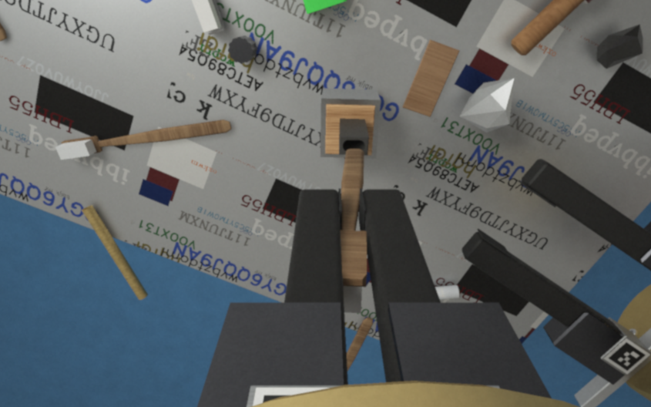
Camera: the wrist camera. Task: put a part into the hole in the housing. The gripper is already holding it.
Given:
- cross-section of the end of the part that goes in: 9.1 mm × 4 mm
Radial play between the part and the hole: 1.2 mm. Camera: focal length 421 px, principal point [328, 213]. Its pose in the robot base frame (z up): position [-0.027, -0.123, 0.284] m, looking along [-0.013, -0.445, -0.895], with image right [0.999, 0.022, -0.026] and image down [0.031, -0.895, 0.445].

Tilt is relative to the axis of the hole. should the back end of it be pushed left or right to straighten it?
right
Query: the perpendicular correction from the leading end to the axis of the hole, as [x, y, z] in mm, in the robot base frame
[-0.7, 1.9, 0.0]
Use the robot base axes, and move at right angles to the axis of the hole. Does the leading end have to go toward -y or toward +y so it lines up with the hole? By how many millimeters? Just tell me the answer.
+y, 1.9 mm
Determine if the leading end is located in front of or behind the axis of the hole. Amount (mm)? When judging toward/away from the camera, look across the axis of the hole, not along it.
behind, 2.0 mm
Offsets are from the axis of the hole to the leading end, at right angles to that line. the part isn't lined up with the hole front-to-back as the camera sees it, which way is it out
back, away from the camera
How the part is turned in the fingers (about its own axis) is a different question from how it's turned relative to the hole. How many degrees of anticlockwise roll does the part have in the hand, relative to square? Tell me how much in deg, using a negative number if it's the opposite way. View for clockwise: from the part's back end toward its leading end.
-0.1
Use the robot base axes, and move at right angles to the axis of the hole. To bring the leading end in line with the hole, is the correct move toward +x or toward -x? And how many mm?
-x, 0.7 mm
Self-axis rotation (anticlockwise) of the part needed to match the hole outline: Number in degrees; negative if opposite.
-1.3
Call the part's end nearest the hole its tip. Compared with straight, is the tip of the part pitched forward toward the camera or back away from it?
The tip is pitched back away from the camera.
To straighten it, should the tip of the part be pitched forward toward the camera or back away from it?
The tip should be pitched forward toward the camera.
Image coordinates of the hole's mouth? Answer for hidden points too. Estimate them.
[353, 145]
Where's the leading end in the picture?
[355, 150]
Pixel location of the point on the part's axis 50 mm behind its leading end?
[352, 184]
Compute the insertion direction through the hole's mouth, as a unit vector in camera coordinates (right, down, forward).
[0.03, -0.44, 0.90]
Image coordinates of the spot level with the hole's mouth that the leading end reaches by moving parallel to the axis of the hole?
[354, 149]
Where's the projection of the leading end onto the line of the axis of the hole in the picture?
[353, 147]
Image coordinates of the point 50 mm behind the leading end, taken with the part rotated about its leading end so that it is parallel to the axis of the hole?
[358, 189]
